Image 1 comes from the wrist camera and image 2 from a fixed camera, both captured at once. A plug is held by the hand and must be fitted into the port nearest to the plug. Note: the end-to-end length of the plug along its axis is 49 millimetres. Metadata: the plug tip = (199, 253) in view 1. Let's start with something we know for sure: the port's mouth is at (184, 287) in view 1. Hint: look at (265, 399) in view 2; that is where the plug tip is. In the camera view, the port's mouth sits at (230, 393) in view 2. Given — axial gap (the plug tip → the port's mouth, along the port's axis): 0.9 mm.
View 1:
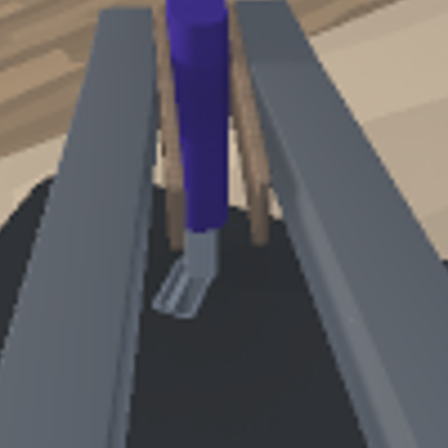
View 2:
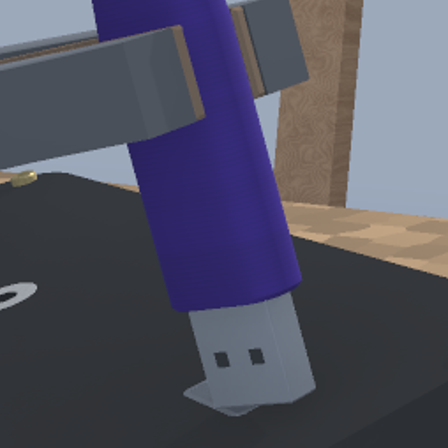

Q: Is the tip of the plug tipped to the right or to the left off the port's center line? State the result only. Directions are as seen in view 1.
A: Right

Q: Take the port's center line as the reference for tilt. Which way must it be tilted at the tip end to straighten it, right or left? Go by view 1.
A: left

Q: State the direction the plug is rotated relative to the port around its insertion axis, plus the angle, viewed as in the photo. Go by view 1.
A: counterclockwise, 22°

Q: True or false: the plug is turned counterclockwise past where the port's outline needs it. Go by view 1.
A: True

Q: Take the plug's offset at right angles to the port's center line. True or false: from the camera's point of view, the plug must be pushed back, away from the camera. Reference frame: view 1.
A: False

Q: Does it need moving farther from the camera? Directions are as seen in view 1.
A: No.

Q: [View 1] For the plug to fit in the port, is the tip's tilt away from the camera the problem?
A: Yes
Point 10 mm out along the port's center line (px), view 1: (193, 238)
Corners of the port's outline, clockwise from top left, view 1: (182, 260), (211, 269), (188, 315), (156, 306)
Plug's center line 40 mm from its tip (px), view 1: (197, 50)
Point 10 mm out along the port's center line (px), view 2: (206, 315)
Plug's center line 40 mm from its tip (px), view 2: (172, 57)
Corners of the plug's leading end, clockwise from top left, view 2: (213, 409), (239, 395), (317, 389), (292, 403)
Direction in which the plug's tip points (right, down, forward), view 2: [0.25, 0.96, 0.08]
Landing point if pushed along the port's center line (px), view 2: (267, 406)
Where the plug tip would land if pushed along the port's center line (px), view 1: (198, 257)

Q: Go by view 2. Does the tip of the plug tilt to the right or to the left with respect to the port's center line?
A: Left

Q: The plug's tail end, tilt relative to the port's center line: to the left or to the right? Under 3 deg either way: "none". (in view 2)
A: none

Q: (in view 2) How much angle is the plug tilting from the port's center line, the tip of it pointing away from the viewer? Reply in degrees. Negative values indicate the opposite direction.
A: -9

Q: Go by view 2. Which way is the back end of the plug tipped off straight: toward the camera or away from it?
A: The back end is tipped away from the camera.

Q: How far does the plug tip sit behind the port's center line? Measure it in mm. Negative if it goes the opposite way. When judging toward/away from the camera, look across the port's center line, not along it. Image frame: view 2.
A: -8

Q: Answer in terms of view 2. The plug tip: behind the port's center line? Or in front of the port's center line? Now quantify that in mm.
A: In front, 8 mm
